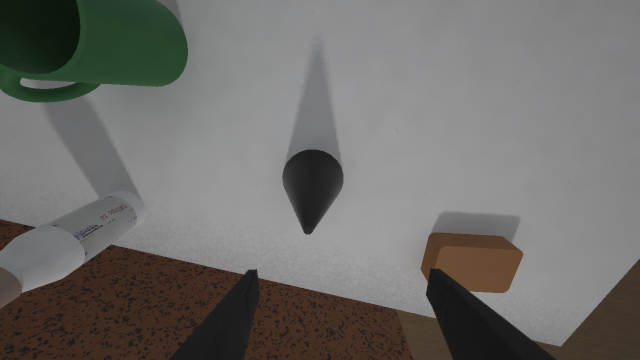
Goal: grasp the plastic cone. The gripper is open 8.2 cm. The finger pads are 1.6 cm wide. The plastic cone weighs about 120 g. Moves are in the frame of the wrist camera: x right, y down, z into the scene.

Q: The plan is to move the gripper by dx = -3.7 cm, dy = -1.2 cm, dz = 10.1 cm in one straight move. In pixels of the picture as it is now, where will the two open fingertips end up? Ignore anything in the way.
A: (247, 221) and (336, 220)

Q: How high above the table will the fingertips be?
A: 5.1 cm

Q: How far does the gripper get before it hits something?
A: All the way

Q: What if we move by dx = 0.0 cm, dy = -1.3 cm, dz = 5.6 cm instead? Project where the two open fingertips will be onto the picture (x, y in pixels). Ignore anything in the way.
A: (278, 231) and (392, 230)

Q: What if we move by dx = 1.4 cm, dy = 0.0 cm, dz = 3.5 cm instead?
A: (295, 258) and (424, 257)
